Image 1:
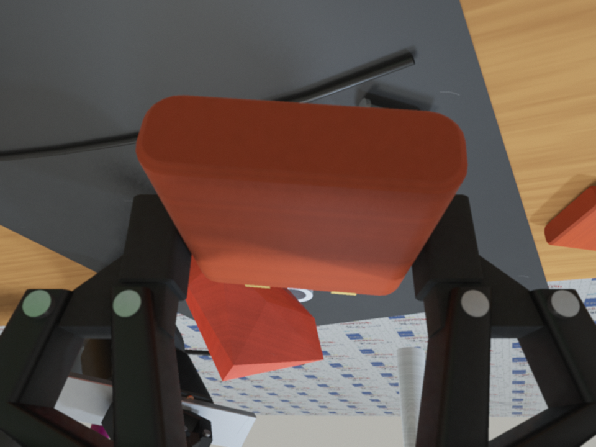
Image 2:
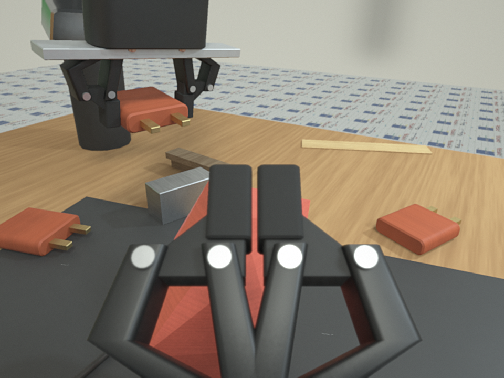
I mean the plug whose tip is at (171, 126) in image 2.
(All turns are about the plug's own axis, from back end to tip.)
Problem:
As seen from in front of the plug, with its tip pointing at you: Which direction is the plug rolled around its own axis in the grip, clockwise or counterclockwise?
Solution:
counterclockwise
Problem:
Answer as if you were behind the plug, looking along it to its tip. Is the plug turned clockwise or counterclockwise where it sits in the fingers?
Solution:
clockwise
